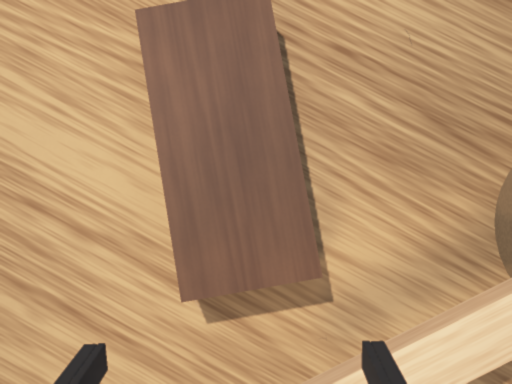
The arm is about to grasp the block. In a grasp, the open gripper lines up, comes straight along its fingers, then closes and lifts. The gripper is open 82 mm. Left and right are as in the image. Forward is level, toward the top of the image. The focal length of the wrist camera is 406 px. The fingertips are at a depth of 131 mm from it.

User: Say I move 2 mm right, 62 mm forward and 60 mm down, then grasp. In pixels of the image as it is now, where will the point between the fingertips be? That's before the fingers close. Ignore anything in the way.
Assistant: [246, 182]

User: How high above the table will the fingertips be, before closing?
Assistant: 18 mm

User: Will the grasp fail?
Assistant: No.

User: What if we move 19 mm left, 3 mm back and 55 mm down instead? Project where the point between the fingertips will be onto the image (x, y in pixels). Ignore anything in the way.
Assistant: [201, 322]

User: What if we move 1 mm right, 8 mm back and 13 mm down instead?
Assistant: [239, 367]

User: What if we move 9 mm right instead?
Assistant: [262, 354]

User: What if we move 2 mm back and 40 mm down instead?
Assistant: [240, 328]

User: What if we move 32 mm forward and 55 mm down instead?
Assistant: [242, 246]

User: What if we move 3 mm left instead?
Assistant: [225, 354]
